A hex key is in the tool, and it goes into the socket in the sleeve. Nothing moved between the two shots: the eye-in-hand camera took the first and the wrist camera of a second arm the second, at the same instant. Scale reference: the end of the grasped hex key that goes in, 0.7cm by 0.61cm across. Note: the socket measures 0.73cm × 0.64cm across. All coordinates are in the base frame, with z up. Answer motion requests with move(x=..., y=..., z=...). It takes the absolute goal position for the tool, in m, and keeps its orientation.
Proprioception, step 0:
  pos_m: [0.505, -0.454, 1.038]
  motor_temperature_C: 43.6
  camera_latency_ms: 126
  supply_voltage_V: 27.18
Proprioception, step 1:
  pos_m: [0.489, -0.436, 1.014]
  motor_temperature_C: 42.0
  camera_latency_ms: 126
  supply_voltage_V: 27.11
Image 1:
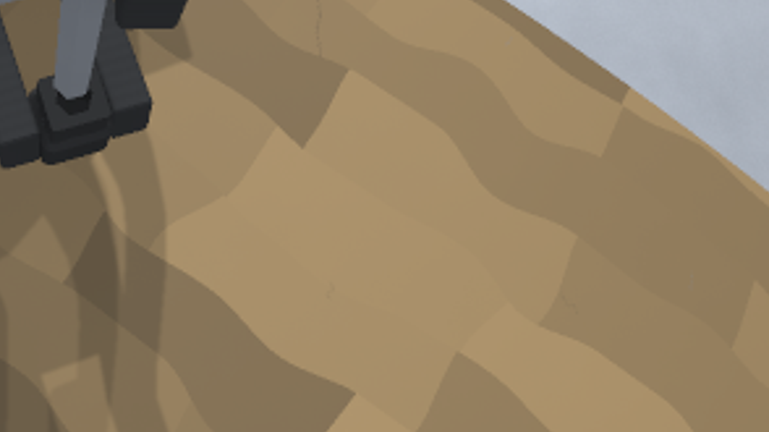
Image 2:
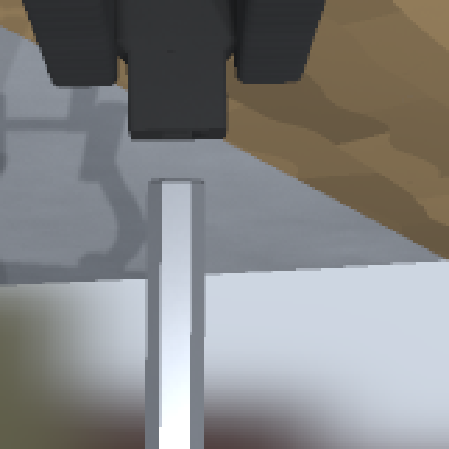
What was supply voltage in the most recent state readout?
27.11 V
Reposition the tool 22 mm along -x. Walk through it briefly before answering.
Now at [0.489, -0.436, 1.014]
Move by [-0.022, 0.000, 0.000]
x: 0.489 - 0.022 = 0.467
y: -0.436 + 0.000 = -0.436
z: 1.014 + 0.000 = 1.014
=> move(x=0.467, y=-0.436, z=1.014)
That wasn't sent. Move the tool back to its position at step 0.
move(x=0.505, y=-0.454, z=1.038)
